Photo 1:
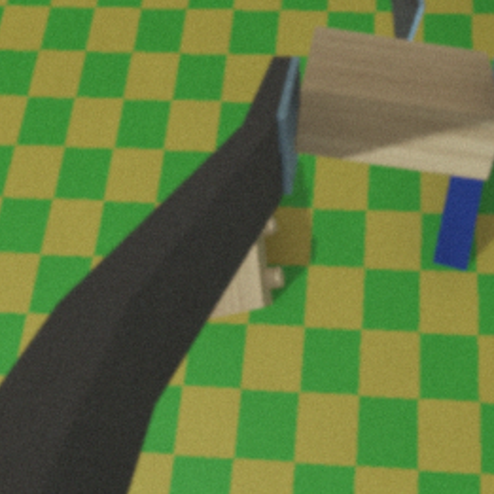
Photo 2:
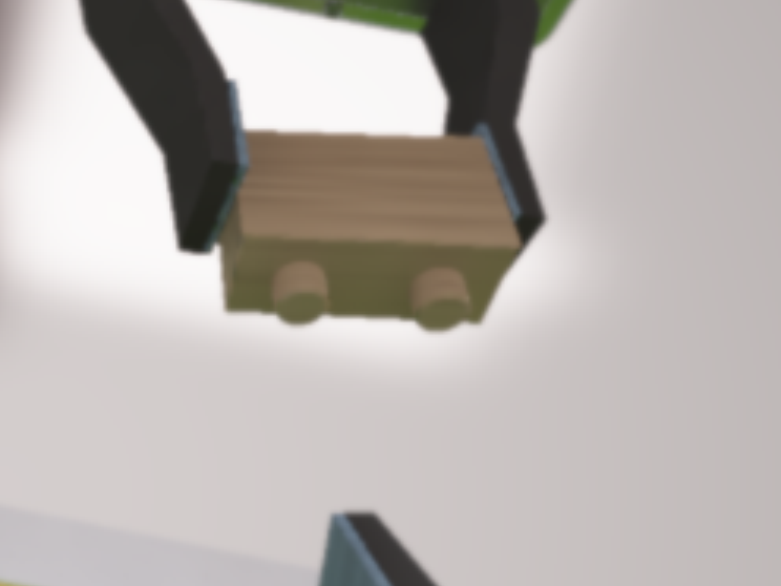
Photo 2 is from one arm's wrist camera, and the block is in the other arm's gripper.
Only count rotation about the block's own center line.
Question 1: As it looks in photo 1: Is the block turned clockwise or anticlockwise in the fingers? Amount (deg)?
clockwise, 9°

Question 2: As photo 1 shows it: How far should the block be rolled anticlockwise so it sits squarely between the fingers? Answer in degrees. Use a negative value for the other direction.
9
